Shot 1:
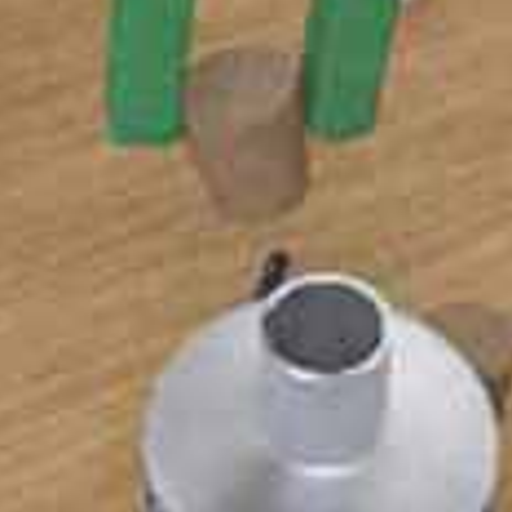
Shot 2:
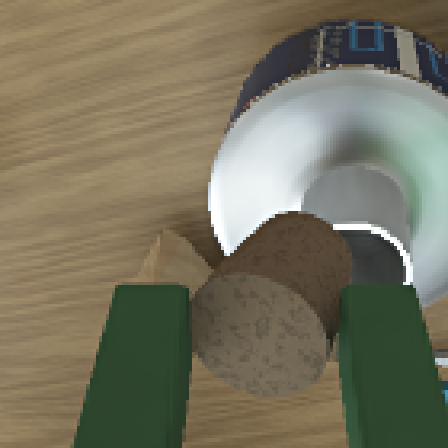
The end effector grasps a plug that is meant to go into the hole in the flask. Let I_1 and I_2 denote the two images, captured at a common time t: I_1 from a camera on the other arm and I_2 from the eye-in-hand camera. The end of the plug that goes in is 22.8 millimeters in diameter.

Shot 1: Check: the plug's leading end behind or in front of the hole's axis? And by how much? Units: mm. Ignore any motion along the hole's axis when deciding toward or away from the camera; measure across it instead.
behind, 14.6 mm
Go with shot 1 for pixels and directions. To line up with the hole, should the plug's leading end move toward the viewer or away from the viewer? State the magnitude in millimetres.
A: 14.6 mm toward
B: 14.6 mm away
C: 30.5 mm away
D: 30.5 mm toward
A
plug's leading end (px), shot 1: (260, 187)
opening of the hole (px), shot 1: (326, 324)
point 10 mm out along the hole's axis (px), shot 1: (328, 289)
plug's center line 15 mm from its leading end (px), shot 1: (245, 131)
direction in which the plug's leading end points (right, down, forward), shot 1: [0.19, 0.80, 0.57]
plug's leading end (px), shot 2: (301, 259)
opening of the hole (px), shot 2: (352, 274)
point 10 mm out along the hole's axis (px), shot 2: (351, 300)
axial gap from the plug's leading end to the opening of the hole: 21.9 mm
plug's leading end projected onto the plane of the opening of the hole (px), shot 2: (308, 203)
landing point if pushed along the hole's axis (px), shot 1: (259, 266)
